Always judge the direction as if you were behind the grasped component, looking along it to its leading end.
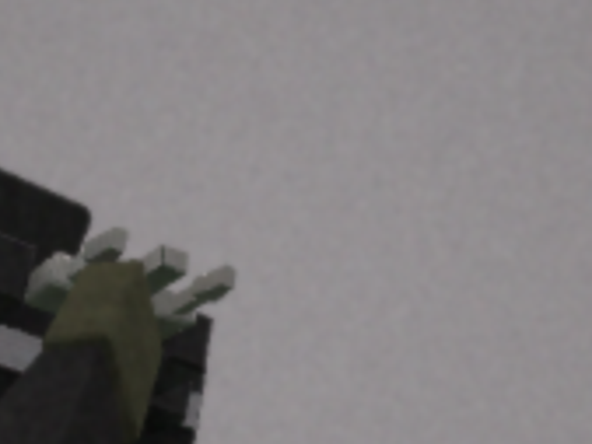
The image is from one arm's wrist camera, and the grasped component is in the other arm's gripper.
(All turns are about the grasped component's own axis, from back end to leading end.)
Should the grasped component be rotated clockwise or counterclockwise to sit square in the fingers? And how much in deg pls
Counterclockwise, 4 degrees

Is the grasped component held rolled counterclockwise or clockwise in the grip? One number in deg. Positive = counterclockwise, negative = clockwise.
-4
